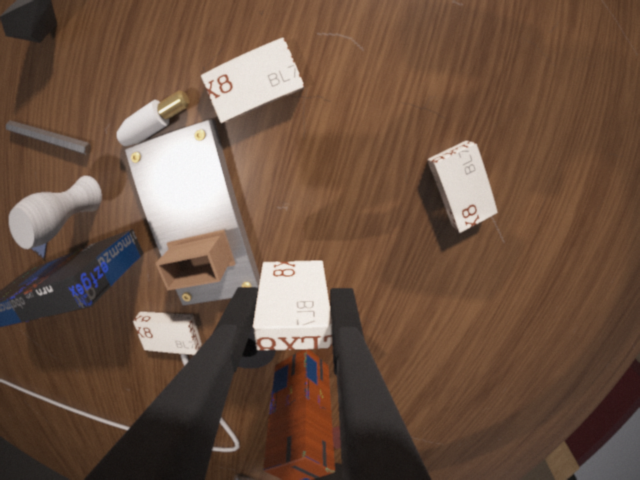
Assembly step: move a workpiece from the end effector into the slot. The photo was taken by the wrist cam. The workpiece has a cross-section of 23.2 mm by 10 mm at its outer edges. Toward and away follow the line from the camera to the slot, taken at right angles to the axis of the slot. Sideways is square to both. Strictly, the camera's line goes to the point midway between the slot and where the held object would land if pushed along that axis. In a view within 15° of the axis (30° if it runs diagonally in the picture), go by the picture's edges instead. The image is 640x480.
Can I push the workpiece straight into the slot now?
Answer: No. Tilt the workpiece's tail end 4 degrees to the left, pivoting on its tip. Twist it 12 degrees anticlockwise, as seen from its tail end. Shift the workpiece 40.8 mm to the left and 23.3 mm further from the camera. Then guide it straight in.
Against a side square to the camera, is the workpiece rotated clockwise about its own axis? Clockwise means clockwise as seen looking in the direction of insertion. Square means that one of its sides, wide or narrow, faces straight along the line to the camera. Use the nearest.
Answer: no
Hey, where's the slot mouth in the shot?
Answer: [186, 272]
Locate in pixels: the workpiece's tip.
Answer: [293, 271]
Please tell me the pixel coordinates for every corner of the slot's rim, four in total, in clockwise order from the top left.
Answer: [158, 265], [207, 255], [216, 279], [168, 287]
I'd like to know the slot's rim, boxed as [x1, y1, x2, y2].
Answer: [158, 255, 216, 287]
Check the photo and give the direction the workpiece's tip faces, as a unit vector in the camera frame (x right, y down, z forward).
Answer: [-0.07, -0.44, 0.89]
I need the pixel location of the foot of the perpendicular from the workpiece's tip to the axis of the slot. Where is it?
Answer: [184, 275]
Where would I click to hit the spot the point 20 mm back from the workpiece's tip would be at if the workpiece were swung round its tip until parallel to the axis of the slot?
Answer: [290, 299]
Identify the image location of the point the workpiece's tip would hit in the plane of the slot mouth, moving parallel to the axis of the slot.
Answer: [293, 268]
